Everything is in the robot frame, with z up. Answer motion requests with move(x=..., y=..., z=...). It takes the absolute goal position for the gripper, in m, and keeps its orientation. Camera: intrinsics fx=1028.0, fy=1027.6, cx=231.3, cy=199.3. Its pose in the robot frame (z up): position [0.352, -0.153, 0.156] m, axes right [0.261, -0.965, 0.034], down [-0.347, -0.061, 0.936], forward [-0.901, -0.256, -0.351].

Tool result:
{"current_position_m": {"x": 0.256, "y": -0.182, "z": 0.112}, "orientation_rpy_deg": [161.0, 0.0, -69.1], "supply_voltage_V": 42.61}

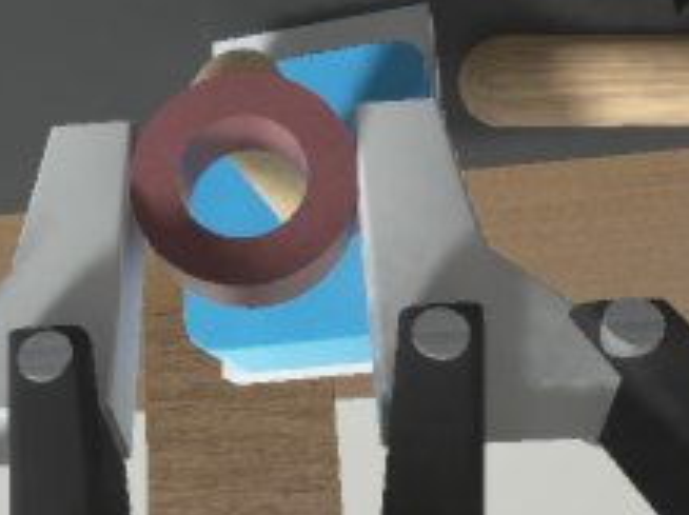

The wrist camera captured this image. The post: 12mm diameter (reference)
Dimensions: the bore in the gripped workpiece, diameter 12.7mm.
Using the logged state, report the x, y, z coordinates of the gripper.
{"x": 0.256, "y": -0.182, "z": 0.112}
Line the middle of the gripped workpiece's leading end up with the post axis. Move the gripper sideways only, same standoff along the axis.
move(x=0.254, y=-0.178, z=0.092)
